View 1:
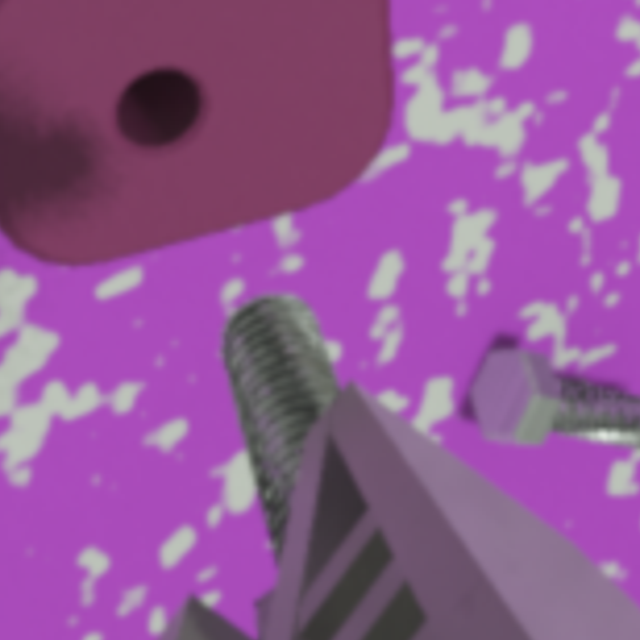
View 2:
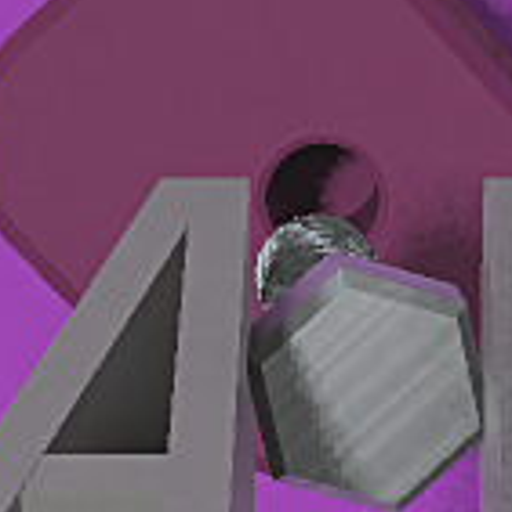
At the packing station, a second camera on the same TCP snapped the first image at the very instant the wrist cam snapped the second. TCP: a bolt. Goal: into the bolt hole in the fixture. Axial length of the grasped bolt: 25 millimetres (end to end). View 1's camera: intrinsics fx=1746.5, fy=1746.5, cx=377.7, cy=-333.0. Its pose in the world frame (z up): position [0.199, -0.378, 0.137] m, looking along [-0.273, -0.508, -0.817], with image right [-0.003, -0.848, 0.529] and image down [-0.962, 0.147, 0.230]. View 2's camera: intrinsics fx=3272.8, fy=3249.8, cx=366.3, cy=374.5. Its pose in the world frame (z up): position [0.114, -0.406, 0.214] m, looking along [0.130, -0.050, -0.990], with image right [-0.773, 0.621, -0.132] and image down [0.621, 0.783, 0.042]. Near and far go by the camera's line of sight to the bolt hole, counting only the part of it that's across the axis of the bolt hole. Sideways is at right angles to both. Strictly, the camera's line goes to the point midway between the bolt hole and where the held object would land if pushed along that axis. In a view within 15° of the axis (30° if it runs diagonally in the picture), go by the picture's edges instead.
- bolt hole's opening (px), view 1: [160, 111]
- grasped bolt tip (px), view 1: [267, 331]
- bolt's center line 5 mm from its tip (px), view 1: [285, 390]
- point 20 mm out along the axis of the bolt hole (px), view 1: [237, 269]
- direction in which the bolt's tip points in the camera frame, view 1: [-0.25, -0.32, 0.91]
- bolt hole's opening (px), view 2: [322, 200]
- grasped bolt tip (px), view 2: [315, 272]
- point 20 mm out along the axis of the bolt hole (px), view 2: [317, 253]
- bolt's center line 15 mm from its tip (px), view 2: [346, 341]
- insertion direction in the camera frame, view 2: [0.00, -0.19, 0.98]
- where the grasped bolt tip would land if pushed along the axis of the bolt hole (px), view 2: [323, 200]
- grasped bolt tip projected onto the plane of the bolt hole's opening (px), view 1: [160, 112]
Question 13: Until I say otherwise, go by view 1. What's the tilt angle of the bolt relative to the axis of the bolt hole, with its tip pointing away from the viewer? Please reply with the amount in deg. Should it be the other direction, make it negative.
-1
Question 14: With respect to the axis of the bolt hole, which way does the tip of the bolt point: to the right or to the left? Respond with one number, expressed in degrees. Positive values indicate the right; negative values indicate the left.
7
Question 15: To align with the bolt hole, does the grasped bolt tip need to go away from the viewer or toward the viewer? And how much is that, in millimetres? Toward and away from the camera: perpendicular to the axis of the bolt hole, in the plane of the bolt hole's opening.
0.0 mm
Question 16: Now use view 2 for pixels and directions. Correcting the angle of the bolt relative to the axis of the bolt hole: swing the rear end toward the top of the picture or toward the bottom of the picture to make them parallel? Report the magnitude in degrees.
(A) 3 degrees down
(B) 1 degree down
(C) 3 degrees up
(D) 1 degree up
C
